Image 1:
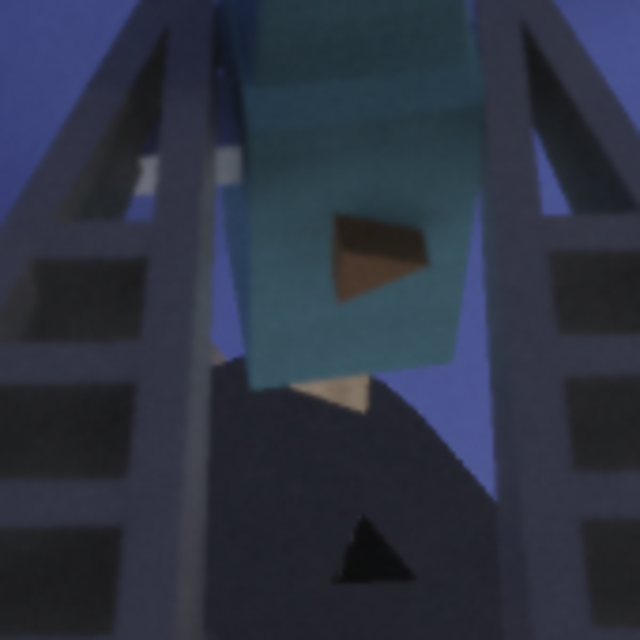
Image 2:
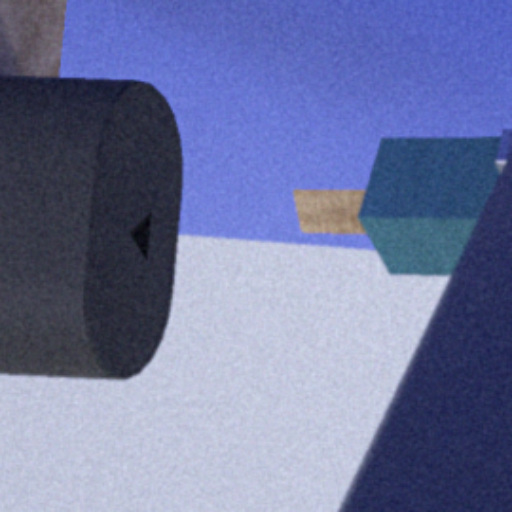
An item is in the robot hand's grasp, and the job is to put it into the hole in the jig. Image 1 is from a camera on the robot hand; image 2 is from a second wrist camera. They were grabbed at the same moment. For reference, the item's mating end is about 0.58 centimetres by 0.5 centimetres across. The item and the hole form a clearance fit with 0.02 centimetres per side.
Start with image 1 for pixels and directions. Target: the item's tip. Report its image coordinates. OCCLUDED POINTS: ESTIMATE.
(331,378)
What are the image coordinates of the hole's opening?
(370,558)
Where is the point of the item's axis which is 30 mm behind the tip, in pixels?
(346,105)
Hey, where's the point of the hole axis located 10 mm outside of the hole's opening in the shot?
(397,484)
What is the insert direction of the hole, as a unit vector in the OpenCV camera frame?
[-0.18, 0.64, 0.74]
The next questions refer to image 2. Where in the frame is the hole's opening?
(142,235)
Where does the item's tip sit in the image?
(301,205)
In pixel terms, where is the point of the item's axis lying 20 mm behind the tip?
(459,207)
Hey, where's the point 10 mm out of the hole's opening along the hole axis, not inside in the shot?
(221,239)
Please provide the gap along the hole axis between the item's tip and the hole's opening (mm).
21 mm
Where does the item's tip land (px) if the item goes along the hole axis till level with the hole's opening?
(128,198)
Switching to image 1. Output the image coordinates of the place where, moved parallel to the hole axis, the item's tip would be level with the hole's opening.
(280,549)
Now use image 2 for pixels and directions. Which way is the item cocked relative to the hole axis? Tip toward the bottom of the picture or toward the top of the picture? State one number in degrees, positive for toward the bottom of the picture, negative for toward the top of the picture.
1
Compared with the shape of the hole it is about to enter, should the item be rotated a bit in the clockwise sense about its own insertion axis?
No
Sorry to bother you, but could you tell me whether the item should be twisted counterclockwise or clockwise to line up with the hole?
Counterclockwise
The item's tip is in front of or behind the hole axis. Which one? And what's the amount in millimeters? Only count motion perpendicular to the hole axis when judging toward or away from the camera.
In front, 5 mm
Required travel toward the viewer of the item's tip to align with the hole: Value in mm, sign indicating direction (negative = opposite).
-5
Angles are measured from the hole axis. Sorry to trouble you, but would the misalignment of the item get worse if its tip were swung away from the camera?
Yes
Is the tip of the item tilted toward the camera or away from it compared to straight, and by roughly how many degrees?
Away from the camera, 10°
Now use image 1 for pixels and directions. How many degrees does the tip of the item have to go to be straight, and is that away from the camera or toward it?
8°, toward the camera
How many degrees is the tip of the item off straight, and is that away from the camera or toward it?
8°, away from the camera
